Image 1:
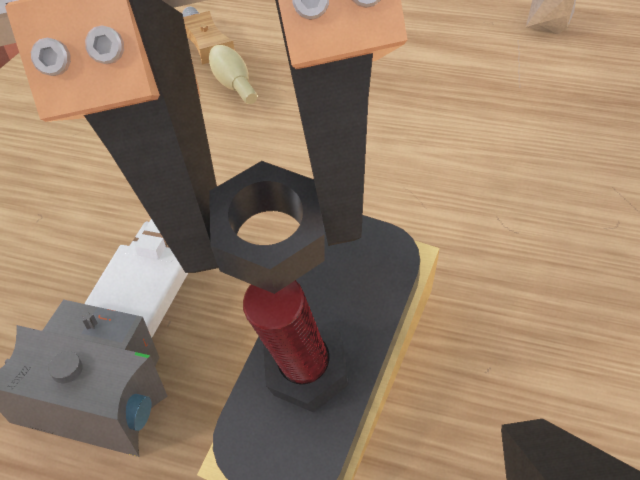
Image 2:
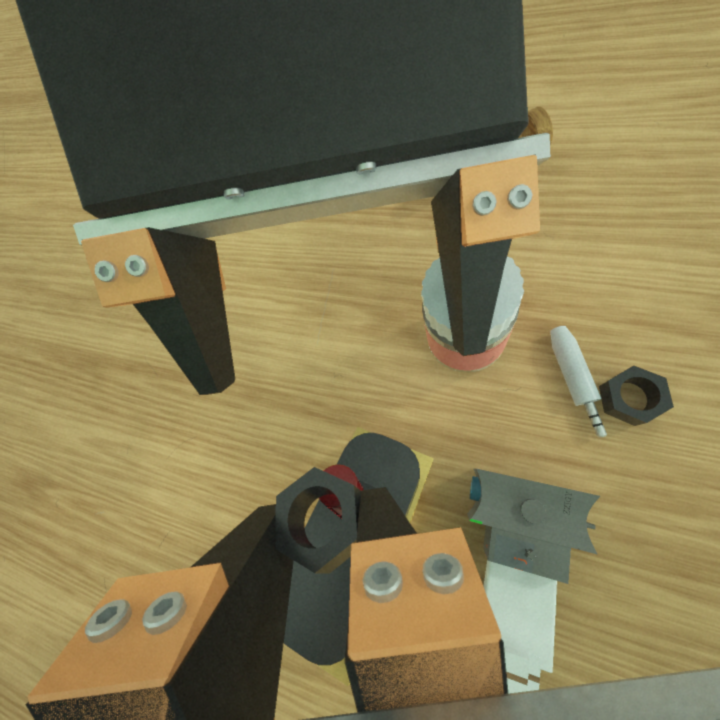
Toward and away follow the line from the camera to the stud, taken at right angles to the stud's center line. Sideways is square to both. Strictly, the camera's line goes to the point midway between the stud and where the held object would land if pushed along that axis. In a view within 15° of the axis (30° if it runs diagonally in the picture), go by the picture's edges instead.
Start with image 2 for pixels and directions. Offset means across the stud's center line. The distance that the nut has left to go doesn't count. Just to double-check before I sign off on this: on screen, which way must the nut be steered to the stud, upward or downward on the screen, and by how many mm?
Upward, 9.8 mm
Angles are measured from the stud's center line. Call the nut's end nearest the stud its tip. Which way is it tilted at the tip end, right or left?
right
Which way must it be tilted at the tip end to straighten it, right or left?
left
